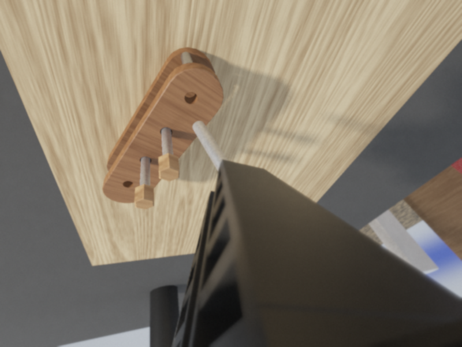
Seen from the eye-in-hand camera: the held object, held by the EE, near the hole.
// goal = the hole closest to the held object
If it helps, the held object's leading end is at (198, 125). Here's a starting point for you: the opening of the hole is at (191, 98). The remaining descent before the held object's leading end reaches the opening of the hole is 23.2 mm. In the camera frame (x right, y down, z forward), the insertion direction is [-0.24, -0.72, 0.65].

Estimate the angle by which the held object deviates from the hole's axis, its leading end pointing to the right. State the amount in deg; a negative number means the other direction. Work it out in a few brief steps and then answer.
Leading end at (198, 125)
10 mm back along its center line: (209, 143)
If it were straight, that would be at (202, 142)
The difference has a component of 6.4 px to the right
At about 2.84 px/mm, that's 6.4 / 2.84 = 2.3 mm
Its rear end leans asin(2.3 / 10) = 13° that way, so its leading end points to the left
So: -13
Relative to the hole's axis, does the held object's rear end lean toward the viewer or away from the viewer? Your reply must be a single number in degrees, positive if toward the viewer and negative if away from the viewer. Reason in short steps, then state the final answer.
Leading end at (198, 125)
10 mm back along its center line: (209, 143)
If it were straight, that would be at (202, 142)
The difference has a component of 3.0 px away from the viewer
At about 2.2 px/mm, that's 3.0 / 2.2 = 1.4 mm
Its rear end leans asin(1.4 / 10) = 8° that way, so its leading end points toward the viewer
So: -8
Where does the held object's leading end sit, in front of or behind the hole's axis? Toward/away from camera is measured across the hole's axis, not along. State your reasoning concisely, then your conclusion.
Leading end at (198, 125), hole at (191, 98)
Gap along the axis ≈ 23.2 mm
Pushed straight in, it lands at (191, 96)
Its miss has a component of 2.1 px toward the viewer
Scale that way ≈ 2.1 px/mm
Offset = 2.1 / 2.1 = 1.0 mm
So: In front
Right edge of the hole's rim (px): (197, 96)
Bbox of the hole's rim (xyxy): [184, 91, 197, 104]
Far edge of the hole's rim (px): (192, 103)
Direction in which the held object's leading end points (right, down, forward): [-0.46, -0.73, 0.50]
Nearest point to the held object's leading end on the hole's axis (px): (198, 128)
